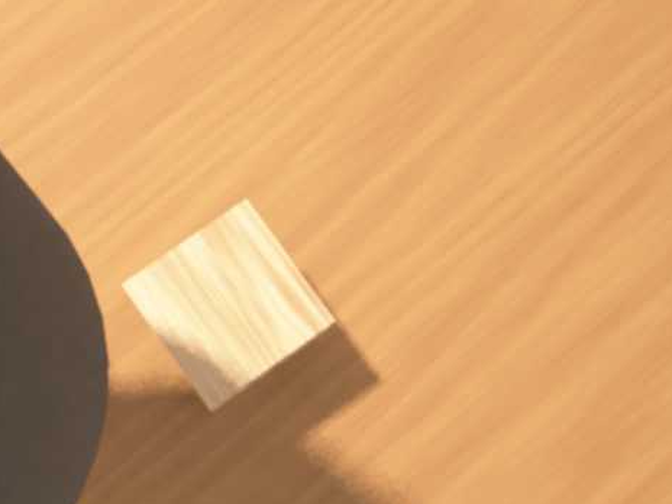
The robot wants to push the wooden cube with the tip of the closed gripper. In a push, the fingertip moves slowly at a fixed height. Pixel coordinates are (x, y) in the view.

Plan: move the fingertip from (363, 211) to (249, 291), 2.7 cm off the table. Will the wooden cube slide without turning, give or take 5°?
Yes
